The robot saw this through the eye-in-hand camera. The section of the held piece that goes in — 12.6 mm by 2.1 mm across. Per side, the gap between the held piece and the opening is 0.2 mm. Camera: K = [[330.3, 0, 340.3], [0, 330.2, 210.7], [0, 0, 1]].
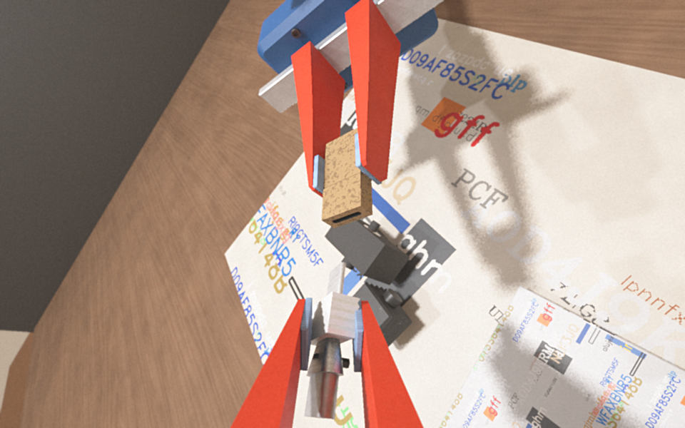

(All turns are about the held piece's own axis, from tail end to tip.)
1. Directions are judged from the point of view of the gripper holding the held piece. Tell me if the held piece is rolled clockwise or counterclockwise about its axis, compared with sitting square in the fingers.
Clockwise
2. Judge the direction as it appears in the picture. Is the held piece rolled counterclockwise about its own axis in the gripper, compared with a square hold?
No
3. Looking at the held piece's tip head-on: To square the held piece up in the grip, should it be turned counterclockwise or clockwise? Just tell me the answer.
Clockwise
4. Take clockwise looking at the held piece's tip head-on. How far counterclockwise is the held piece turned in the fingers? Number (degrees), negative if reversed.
21
